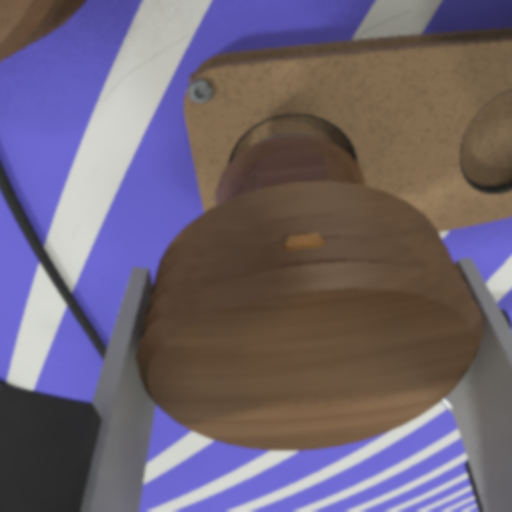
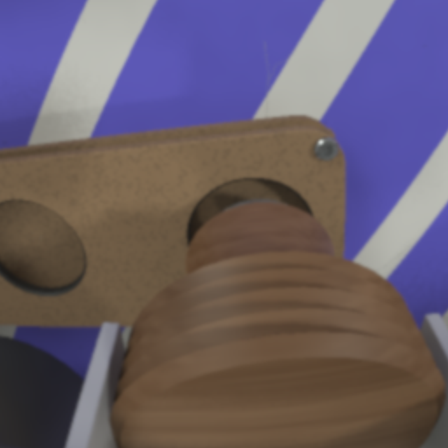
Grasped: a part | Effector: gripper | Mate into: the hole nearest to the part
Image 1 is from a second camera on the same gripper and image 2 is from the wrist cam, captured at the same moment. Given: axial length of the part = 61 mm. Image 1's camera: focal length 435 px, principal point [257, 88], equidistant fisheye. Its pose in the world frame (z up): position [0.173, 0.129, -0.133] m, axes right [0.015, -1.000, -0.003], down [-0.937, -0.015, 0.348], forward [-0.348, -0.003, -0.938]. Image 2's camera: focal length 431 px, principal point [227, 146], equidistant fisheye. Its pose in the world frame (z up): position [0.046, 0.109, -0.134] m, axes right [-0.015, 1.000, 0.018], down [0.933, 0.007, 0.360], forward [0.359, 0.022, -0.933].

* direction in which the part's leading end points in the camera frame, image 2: [-0.01, -0.35, 0.94]
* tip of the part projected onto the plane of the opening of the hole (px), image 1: [288, 172]
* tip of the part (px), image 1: [289, 182]
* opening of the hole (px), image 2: [251, 235]
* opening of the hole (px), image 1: [293, 173]
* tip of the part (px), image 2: [258, 247]
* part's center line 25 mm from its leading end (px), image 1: [297, 245]
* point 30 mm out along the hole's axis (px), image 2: [260, 309]
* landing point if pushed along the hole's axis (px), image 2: [256, 236]
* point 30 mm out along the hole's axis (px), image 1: [302, 246]

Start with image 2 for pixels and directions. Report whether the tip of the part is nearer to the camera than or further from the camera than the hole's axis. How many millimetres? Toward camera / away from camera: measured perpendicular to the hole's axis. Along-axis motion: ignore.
0.6 mm further

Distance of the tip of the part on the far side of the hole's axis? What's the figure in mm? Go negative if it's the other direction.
0.6
